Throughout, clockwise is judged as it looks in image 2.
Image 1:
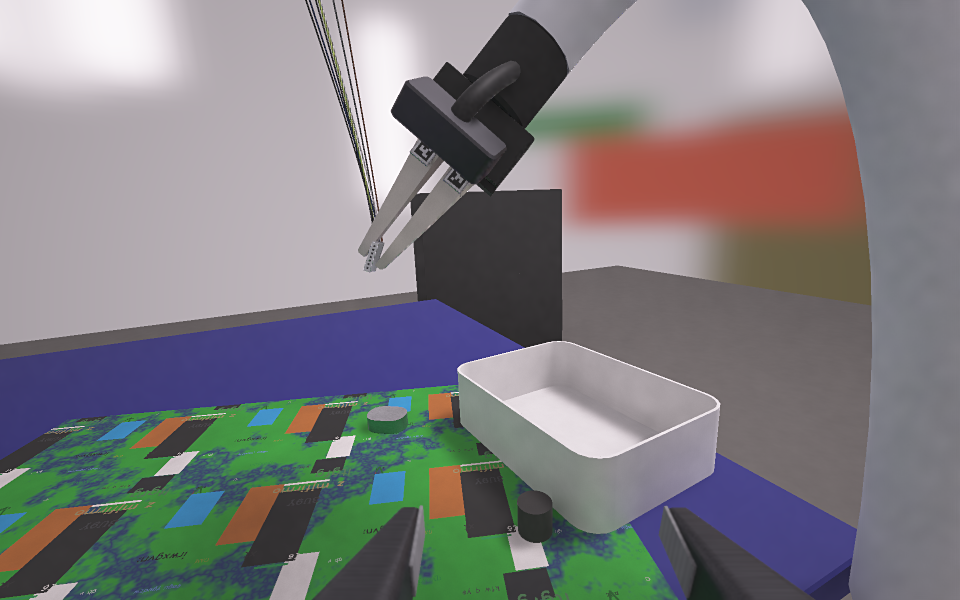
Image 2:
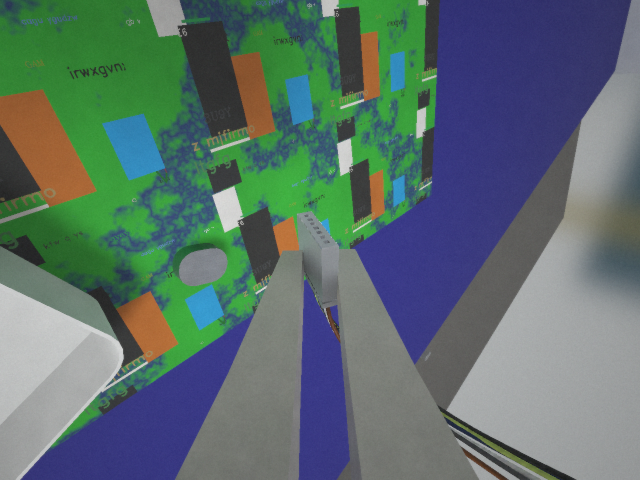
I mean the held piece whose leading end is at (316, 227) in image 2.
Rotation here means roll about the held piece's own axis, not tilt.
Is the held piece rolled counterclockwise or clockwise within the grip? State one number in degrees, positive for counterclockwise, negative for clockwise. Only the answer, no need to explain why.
20
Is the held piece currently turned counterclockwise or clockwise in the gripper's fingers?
Counterclockwise
